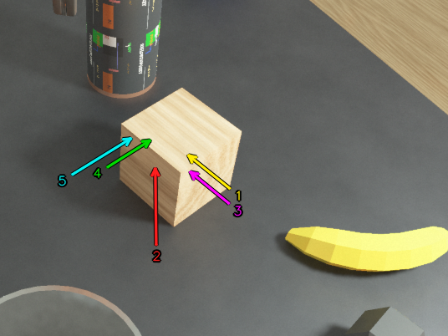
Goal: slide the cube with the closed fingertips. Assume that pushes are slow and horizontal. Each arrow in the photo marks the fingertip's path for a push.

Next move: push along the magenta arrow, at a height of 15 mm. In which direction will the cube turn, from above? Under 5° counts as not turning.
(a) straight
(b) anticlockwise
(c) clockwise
b
